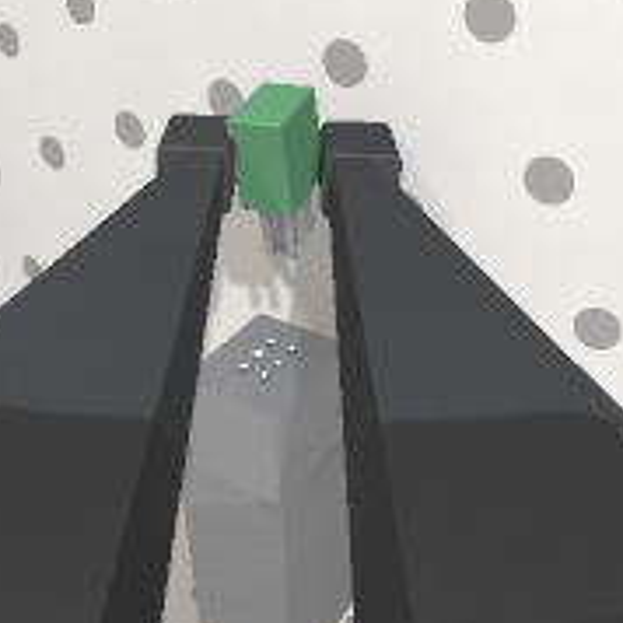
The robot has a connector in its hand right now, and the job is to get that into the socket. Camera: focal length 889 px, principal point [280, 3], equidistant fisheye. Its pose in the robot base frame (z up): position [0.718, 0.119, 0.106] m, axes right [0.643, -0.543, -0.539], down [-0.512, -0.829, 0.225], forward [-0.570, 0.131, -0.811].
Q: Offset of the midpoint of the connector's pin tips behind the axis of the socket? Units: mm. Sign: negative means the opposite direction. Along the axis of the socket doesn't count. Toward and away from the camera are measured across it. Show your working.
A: Tip at [291, 241], socket at [267, 360]
Gap along the axis ≈ 10.3 mm
Pushed straight in, it lands at [292, 299]
Its miss has a component of 60.8 px away from the viewer
Scale that way ≈ 3.94 px/mm
Offset = 60.8 / 3.94 = 15.4 mm
Answer: 15.4

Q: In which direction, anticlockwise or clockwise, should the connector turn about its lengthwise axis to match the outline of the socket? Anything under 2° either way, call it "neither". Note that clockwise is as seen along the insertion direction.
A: Clockwise

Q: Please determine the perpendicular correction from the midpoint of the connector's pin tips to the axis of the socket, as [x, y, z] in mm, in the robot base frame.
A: [4.2, -3.3, 15.0]

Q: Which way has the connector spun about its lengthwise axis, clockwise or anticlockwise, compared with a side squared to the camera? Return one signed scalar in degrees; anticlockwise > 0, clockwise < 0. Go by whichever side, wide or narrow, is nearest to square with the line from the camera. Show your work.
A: Across its tip, its midline runs from [277, 239] to [305, 243]
Square to the camera, that would run from [276, 243] to [306, 239]
So it's rolled about 29° clockwise
Answer: -29

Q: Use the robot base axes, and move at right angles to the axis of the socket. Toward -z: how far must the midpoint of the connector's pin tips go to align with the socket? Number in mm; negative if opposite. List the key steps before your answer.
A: Move to the right ≈ -3.8 mm, along [0.65, -0.52, -0.55]
Move away from the viewer ≈ -15.4 mm, along [-0.43, 0.34, -0.83]
z: -3.8 × -0.55 + -15.4 × -0.83 = 14.9 mm
Answer: -14.9

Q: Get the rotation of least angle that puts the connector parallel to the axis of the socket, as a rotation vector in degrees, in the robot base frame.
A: [-7, 5, -2]

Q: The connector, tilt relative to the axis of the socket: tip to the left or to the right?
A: Right

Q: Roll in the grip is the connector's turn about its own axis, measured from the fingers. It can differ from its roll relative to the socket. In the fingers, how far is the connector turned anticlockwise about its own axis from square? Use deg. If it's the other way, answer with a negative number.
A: -23

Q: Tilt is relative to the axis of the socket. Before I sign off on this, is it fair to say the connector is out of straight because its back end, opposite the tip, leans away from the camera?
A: No

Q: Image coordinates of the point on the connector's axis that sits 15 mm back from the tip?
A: [278, 155]

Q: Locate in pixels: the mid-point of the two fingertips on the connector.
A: [279, 148]

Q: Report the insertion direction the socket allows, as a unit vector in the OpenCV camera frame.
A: [0.02, 0.97, 0.25]

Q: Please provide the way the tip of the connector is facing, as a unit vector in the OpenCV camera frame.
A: [0.12, 0.93, 0.35]

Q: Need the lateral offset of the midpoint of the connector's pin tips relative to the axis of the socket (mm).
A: 15.9
